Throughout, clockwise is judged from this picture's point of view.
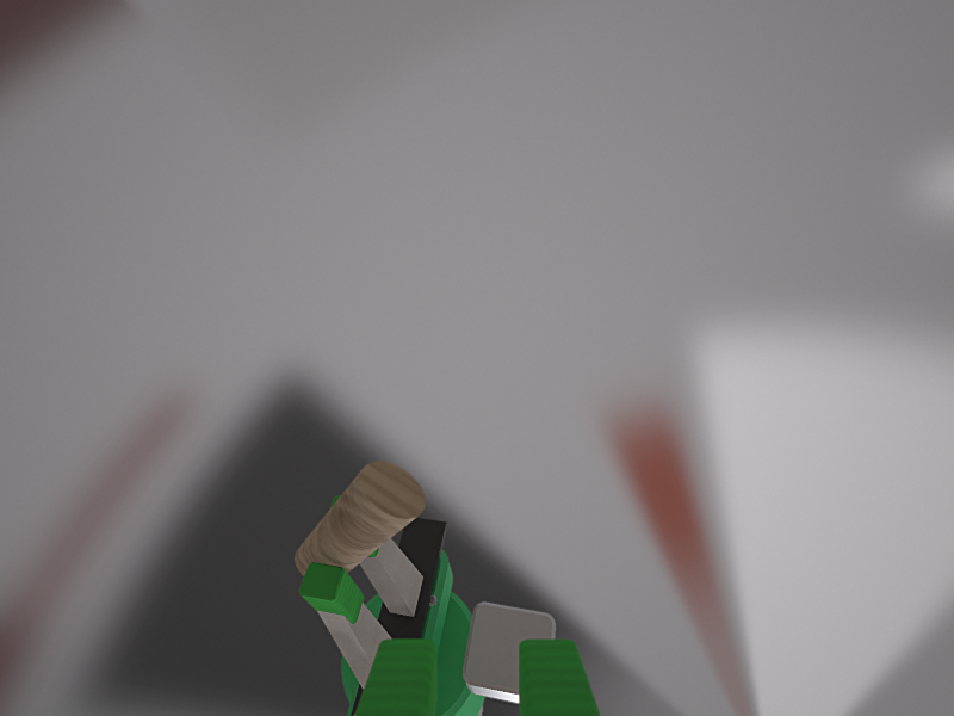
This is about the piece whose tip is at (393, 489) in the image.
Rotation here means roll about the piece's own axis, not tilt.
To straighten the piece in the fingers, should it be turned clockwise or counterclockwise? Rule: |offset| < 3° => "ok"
counterclockwise

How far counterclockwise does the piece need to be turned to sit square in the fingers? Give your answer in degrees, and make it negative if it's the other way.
14.3

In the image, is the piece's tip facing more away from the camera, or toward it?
toward
